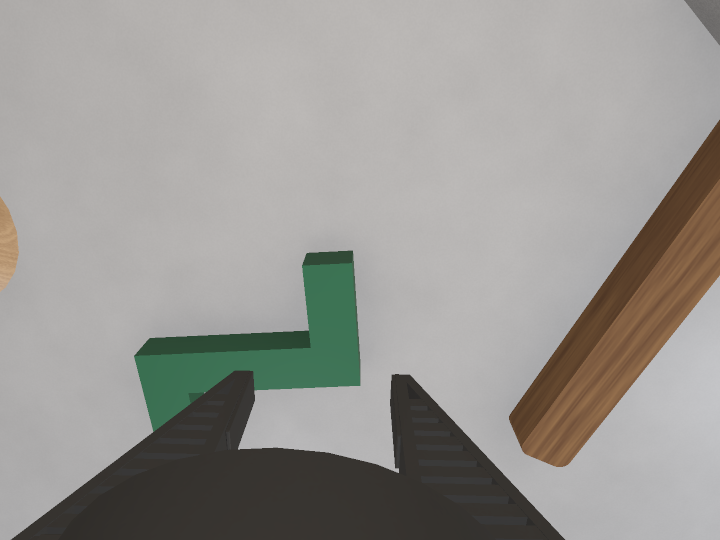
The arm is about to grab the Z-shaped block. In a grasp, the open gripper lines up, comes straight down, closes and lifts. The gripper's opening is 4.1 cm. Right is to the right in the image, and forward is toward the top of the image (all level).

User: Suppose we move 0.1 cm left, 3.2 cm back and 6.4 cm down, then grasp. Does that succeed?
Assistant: No.

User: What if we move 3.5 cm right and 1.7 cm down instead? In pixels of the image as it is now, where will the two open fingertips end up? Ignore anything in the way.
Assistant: (368, 356) and (491, 359)

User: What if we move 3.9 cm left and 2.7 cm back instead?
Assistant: (138, 457) and (266, 461)
